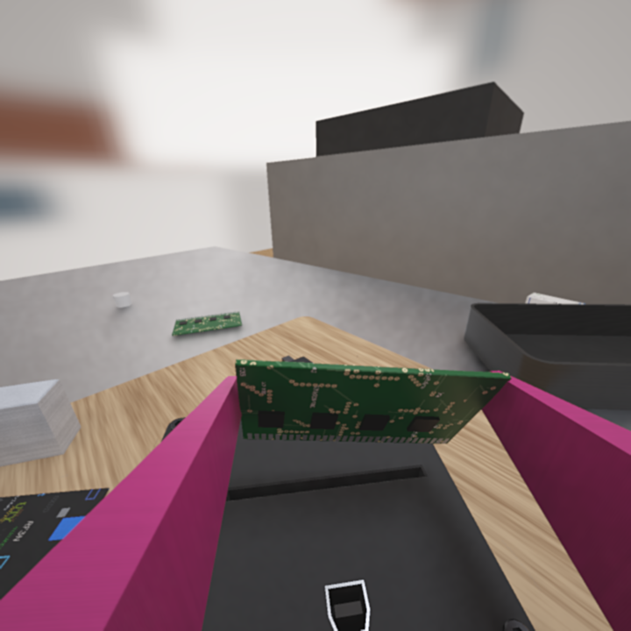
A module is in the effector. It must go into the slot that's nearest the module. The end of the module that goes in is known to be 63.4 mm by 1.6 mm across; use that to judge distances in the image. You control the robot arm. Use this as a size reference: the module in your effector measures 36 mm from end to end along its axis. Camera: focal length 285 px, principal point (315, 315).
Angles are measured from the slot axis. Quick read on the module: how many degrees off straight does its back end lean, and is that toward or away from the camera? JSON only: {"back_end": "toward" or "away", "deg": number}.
{"back_end": "toward", "deg": 13}
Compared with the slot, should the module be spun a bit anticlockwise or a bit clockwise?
anticlockwise
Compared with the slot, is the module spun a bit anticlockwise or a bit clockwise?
clockwise
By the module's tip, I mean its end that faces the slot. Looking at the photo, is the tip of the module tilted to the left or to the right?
To the left.
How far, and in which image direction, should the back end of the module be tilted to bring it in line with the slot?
9° to the left
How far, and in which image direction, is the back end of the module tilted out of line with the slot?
9° to the right
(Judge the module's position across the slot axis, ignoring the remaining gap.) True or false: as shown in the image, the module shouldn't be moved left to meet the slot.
False
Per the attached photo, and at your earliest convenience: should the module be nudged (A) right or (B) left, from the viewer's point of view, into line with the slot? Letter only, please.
B
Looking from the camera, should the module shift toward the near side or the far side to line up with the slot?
Near side
